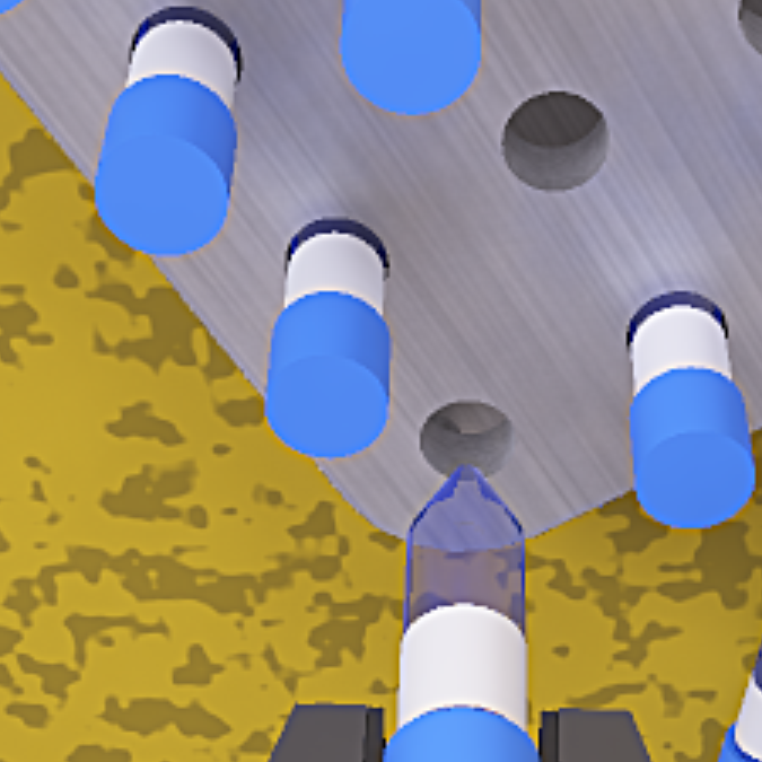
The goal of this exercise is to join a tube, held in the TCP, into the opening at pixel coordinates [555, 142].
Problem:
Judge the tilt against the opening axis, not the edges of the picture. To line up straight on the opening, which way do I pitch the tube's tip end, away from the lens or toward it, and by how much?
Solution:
Away from the lens, 2°
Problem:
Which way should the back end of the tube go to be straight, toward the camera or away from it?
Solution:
Toward the camera, by 2°.
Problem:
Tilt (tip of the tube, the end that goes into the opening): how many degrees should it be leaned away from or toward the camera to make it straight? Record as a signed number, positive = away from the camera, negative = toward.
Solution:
2°
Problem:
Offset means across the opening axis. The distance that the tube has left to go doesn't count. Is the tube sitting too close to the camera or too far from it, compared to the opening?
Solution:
Too far
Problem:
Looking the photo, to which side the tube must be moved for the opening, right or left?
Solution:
Right
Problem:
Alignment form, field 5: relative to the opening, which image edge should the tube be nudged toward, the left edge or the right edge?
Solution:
Right edge
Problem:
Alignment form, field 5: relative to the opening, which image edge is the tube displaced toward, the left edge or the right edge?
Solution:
Left edge
